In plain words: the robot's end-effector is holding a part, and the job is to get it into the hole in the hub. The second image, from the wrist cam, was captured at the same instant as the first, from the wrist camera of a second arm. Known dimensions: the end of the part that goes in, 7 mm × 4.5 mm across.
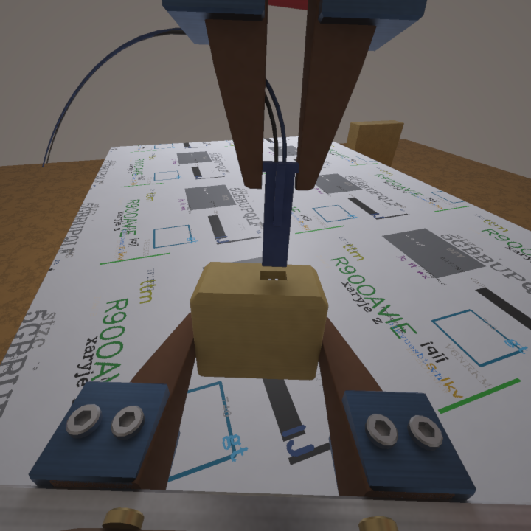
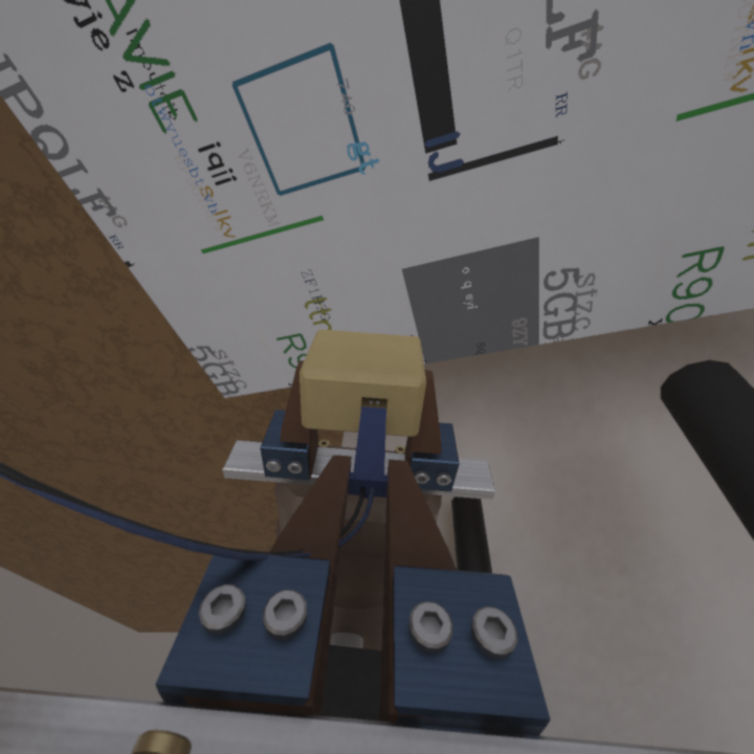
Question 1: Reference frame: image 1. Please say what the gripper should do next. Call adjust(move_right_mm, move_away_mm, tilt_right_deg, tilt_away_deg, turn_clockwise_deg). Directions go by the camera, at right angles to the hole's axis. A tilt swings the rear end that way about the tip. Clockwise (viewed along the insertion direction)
adjust(0.0, 0.0, 0, 0, 0)

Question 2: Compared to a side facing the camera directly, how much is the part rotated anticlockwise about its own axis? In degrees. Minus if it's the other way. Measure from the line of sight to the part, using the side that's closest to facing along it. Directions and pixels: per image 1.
3
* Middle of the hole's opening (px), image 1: (273, 275)
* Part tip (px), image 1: (274, 263)
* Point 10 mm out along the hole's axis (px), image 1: (275, 244)
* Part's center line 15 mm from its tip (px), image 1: (277, 212)
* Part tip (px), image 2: (373, 413)
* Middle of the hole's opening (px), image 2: (374, 405)
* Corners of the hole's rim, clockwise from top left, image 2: (361, 396), (388, 398), (386, 413), (360, 411)
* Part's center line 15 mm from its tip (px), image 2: (370, 449)
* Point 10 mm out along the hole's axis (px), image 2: (372, 427)
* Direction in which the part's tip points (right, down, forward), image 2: [0.05, -0.51, 0.86]
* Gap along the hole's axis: 4 mm
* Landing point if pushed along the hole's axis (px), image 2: (374, 405)
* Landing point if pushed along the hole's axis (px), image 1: (273, 275)

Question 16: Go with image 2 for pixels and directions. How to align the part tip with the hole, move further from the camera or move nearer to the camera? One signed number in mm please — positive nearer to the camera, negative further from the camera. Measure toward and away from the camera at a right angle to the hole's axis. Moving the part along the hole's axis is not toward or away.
0
